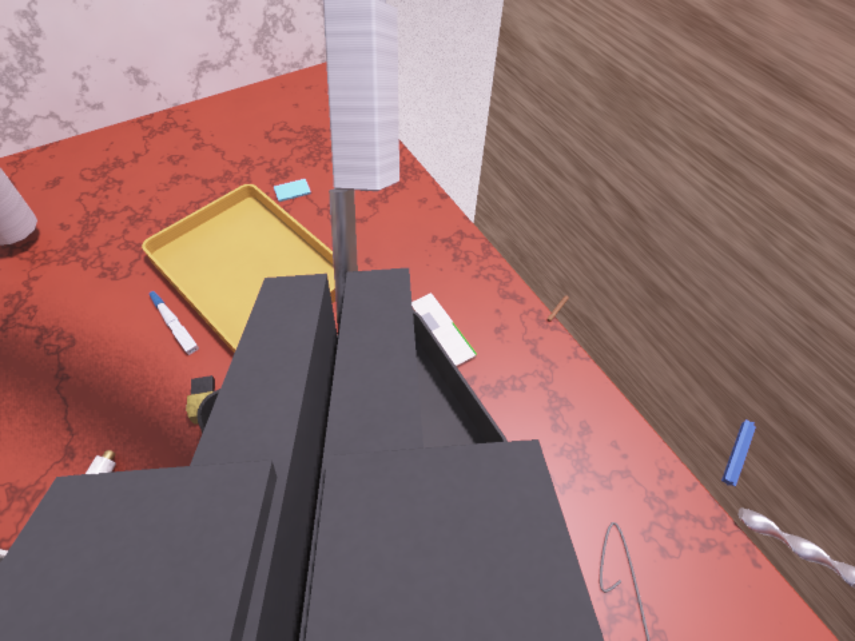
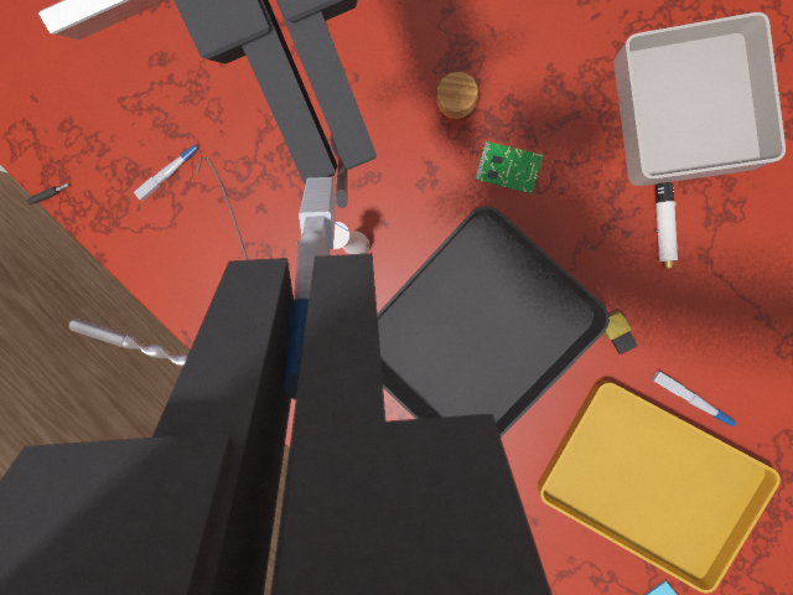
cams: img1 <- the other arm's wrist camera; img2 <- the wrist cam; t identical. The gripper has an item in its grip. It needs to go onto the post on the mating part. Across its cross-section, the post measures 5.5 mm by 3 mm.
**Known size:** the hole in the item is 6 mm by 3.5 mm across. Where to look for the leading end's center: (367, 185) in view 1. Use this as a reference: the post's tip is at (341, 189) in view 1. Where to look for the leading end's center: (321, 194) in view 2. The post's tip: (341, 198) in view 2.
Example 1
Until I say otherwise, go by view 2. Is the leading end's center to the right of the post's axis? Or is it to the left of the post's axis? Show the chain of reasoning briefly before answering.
Leading end at (321, 194), post at (341, 198)
Gap along the axis ≈ 1.1 mm
Pushed straight on, it lands at (321, 192)
Its miss has a component of 20.2 px to the left
Scale that way ≈ 3.59 px/mm
Offset = 20.2 / 3.59 = 5.6 mm
Answer: Left
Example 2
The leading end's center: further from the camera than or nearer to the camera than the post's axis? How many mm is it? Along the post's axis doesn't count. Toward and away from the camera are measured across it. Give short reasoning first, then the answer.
View 2: leading end at (321, 194), post at (341, 198)
View 1: leading end at (367, 185), post at (341, 189)
Let g be the gap along the axis, d the offset away from view 2's camera, and s the offset to the right in view 2
s ≈ -5.6 mm
In view 2 it looks -1.0 mm out along the axis: 0.37 g + 0.93 d + 0.05 s = -1.0
In view 1 it looks 0.5 mm out along the axis: 0.99 g + 0.13 d + 0.09 s = 0.5
Solving: g = 1.2 mm, d = -1.2 mm
Answer: 1.2 mm nearer
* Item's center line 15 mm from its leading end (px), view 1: (364, 79)
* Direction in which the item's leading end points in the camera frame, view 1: [0.00, 0.93, 0.38]
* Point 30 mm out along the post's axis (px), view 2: (339, 247)
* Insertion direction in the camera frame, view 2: [-0.07, -0.53, 0.85]
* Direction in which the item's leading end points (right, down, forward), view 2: [-0.07, -0.53, 0.85]
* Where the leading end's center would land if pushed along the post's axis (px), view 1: (368, 193)
